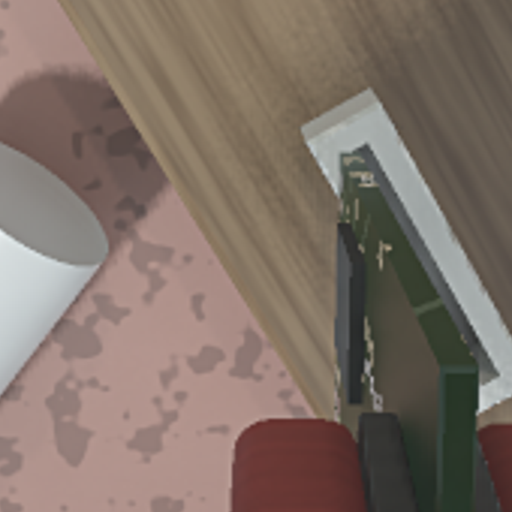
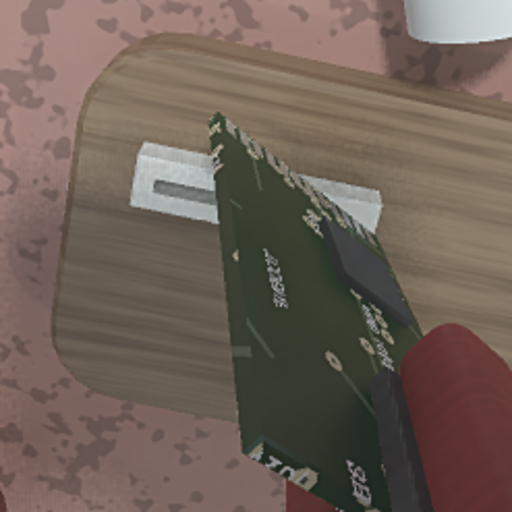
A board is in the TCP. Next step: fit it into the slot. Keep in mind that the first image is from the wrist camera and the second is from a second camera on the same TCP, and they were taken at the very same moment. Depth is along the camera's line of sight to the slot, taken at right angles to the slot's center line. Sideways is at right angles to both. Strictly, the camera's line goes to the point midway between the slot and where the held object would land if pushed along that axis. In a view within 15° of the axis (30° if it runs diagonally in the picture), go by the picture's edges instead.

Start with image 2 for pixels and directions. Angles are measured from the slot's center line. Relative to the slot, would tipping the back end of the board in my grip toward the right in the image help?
No
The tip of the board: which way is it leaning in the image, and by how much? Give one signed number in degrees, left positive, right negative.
9.2°
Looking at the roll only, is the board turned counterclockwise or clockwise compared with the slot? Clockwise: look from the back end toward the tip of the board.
clockwise
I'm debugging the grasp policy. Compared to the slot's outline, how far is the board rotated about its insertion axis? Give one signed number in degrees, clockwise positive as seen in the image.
30.6°
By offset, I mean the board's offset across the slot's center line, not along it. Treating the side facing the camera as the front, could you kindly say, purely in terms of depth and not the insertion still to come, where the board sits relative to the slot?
In front of it
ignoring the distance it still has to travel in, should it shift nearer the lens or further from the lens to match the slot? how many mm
further from the lens, 7 mm
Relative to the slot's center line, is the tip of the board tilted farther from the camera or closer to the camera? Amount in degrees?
1.8 deg closer
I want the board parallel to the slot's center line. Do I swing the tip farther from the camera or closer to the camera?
farther
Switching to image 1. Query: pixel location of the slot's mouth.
(426, 268)
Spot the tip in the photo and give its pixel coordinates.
(345, 303)
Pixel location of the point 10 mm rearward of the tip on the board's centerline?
(358, 349)
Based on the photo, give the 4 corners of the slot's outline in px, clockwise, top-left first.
(347, 153), (367, 142), (500, 376), (481, 386)
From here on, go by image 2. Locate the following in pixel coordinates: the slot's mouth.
(255, 206)
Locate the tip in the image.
(296, 180)
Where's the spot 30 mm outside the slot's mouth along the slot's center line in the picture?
(235, 370)
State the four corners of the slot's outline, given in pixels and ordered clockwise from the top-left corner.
(154, 178), (357, 220), (353, 234), (152, 192)
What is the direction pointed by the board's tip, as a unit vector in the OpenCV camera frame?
[-0.13, -0.35, 0.93]
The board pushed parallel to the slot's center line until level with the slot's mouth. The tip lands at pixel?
(296, 161)
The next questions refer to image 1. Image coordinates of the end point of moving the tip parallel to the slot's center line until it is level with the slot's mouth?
(335, 274)
